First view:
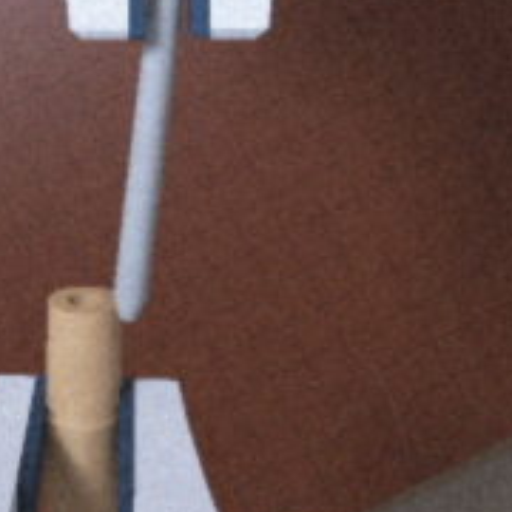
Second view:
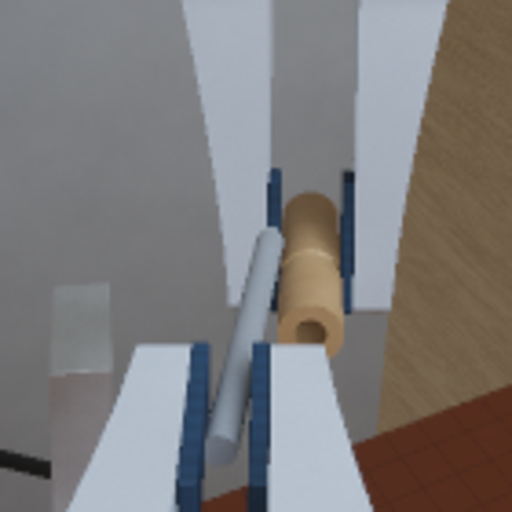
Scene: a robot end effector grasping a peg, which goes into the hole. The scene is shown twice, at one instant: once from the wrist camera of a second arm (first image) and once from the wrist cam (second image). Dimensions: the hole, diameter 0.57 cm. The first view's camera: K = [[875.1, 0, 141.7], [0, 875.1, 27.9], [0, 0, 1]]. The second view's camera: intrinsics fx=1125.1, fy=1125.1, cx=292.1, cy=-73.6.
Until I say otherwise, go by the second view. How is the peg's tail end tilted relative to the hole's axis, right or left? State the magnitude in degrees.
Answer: 5.2° left
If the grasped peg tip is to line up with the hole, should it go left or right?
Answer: Right
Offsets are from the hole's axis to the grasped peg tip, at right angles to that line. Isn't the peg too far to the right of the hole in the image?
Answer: No
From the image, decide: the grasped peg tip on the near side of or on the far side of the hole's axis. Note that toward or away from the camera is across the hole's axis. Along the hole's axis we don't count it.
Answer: Near side
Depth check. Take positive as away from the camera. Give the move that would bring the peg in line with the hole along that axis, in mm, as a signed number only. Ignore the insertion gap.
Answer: +22.6
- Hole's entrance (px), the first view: (85, 299)
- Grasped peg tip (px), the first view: (127, 317)
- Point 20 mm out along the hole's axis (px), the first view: (88, 171)
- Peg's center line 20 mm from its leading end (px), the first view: (146, 163)
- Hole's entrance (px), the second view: (310, 334)
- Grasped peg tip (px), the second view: (271, 232)
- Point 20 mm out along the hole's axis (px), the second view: (310, 414)
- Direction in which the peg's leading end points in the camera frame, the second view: [0.11, -0.25, 0.96]
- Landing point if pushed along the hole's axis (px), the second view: (273, 212)
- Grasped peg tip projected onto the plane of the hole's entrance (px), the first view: (126, 366)
